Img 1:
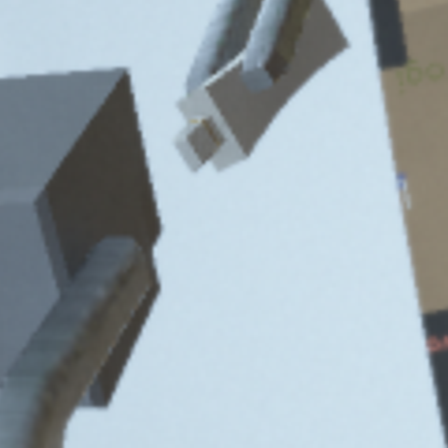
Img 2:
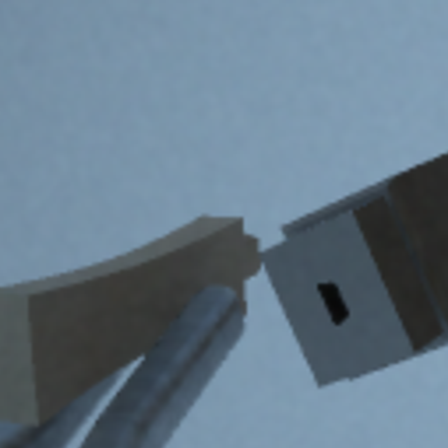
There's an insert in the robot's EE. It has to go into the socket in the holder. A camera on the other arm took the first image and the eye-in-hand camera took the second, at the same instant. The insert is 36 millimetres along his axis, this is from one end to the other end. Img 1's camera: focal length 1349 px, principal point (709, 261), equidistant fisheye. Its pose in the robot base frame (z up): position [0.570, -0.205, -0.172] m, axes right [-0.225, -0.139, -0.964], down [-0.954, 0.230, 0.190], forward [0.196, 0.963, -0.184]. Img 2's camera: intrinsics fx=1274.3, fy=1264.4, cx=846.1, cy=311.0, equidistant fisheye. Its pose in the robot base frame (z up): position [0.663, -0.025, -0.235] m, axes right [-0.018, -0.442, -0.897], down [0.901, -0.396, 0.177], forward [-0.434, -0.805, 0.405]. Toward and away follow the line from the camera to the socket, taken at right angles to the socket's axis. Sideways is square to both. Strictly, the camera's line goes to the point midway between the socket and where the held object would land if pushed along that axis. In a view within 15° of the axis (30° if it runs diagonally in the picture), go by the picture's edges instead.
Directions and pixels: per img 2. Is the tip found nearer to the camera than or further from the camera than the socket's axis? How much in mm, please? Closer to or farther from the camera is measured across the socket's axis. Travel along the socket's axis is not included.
nearer, 5.4 mm

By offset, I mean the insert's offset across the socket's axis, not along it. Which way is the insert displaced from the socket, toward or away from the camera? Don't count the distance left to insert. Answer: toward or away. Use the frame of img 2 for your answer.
toward

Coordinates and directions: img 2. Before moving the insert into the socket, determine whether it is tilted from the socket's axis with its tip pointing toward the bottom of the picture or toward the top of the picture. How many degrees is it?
down, 1°

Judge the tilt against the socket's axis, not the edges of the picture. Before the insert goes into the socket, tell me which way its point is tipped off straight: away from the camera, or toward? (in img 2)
Away

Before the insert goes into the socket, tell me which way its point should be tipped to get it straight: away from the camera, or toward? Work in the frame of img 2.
Toward

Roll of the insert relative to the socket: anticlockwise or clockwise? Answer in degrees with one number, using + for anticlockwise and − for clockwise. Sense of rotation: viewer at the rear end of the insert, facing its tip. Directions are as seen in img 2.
-25

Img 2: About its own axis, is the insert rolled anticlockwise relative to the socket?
no

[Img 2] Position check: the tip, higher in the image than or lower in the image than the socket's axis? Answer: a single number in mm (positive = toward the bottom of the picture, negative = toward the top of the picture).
-7.6

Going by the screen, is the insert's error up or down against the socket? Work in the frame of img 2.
The error is up on the screen.

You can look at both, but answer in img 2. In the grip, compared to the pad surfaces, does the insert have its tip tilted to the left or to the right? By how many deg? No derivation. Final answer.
0°
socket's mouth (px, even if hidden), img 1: (75, 155)
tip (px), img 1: (188, 154)
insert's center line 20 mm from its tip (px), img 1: (267, 74)
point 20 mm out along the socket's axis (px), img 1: (140, 61)
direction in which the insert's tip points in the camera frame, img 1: [-0.10, 0.50, -0.86]
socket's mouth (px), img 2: (334, 302)
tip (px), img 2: (251, 254)
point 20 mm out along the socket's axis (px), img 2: (218, 370)
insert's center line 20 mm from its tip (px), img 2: (135, 303)
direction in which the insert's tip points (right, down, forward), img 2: [0.00, -0.22, 0.98]
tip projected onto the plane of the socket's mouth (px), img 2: (338, 213)
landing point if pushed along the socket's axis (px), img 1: (146, 233)

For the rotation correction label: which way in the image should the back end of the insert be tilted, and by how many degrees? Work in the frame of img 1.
Left, 9°

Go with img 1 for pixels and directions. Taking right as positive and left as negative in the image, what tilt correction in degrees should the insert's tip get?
9°
